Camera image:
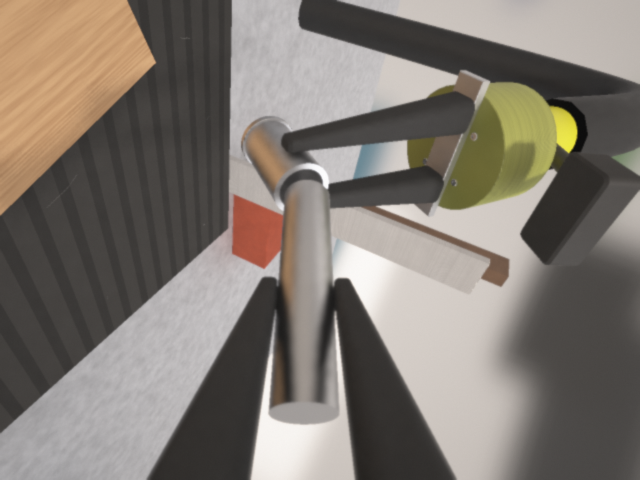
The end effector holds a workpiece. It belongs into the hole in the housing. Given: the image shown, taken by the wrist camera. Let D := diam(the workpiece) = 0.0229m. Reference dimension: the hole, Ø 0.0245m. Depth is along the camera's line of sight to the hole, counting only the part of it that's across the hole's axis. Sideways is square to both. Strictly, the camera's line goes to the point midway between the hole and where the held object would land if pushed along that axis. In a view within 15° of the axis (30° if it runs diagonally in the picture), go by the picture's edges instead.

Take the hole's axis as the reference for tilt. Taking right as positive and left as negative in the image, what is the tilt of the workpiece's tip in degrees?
24°

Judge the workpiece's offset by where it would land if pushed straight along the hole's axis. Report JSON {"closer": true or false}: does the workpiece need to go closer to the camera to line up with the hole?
{"closer": true}

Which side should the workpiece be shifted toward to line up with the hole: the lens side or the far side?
the lens side

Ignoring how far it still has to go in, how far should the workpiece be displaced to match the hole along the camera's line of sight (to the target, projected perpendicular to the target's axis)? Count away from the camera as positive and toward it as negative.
-1.9 mm
